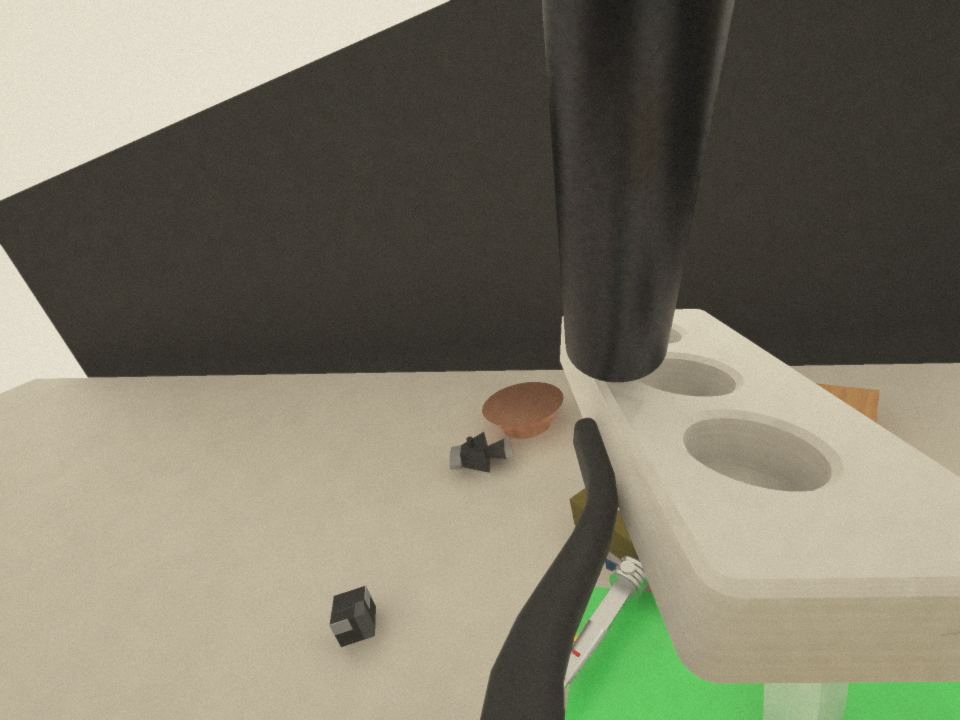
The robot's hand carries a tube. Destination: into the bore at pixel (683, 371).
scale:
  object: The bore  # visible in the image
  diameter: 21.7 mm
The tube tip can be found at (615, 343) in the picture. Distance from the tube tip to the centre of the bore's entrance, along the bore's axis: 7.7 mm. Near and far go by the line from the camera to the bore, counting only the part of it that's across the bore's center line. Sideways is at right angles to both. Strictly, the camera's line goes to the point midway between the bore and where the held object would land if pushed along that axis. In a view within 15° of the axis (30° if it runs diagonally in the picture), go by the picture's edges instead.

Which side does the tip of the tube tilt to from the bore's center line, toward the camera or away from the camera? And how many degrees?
away, 29°
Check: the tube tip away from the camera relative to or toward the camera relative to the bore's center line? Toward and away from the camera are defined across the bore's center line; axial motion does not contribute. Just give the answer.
toward
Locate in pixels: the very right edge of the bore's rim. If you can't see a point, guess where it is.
(736, 378)
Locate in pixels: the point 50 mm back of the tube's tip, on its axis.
(629, 102)
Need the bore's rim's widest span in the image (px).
104 px
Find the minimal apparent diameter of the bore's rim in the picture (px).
37 px
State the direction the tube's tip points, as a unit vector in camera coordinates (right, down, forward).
[0.19, 0.63, 0.76]
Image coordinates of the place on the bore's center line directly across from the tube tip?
(688, 340)
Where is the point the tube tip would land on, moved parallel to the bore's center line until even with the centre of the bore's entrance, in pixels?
(611, 374)
